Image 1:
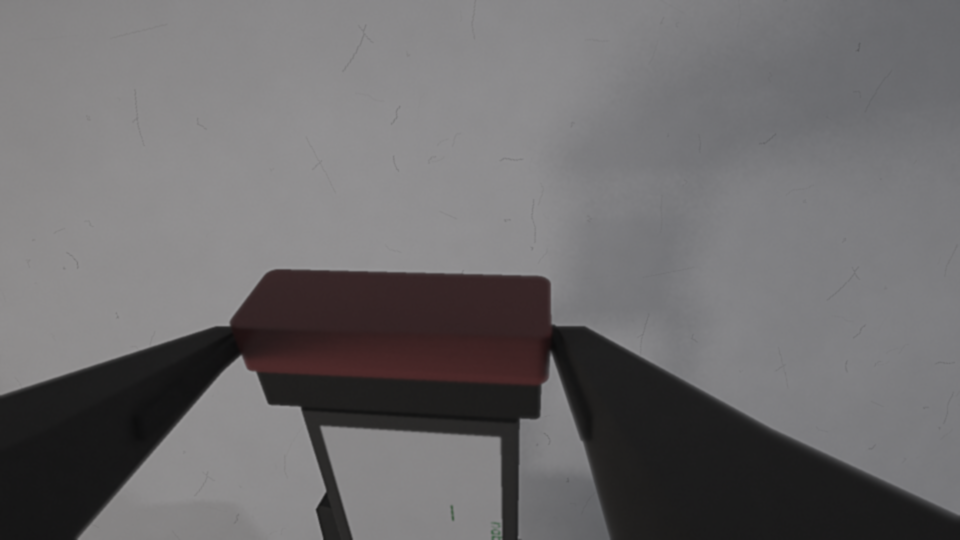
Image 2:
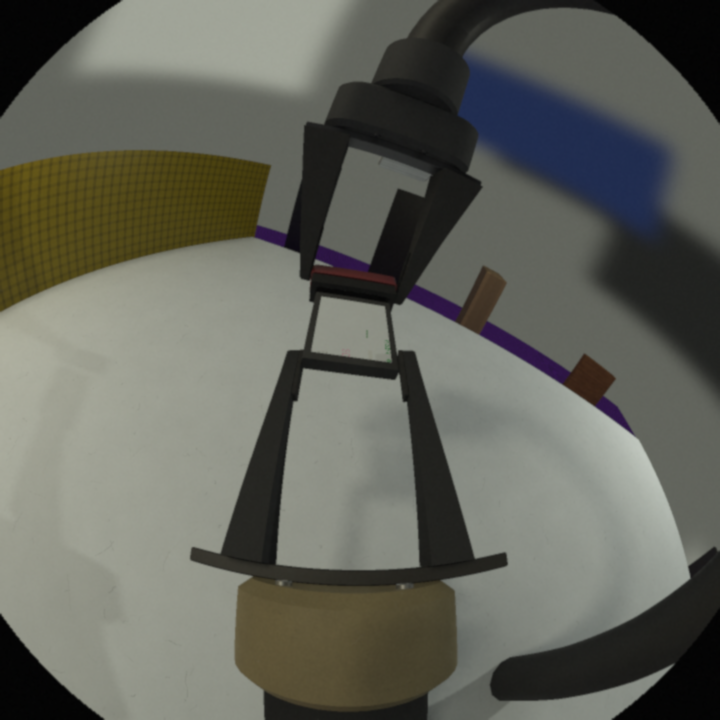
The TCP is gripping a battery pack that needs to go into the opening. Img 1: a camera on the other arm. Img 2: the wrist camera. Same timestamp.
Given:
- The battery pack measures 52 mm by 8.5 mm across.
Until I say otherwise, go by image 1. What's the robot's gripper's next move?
It's lined up and straight, so push it straight in.
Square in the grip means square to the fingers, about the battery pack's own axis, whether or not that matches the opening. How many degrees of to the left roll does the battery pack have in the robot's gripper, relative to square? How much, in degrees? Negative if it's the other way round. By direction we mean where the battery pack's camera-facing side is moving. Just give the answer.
-11
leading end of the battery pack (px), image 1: (410,403)
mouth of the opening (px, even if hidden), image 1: (407,382)
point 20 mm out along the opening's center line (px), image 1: (416,438)
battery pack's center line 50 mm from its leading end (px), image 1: (428,523)
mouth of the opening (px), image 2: (352,297)
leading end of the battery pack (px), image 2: (352,302)
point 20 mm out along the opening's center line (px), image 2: (352,314)
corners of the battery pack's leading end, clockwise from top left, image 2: (316,291), (390,303), (387,312), (314,301)
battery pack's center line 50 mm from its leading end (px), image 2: (351,352)
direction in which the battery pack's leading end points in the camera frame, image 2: [0.00, -0.74, 0.68]
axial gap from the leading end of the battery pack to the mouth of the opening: 6.6 mm
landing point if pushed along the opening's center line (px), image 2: (352,297)
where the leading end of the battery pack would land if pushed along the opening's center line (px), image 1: (407,383)
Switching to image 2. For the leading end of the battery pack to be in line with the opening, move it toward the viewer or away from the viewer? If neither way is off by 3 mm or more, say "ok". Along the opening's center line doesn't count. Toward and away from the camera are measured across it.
ok
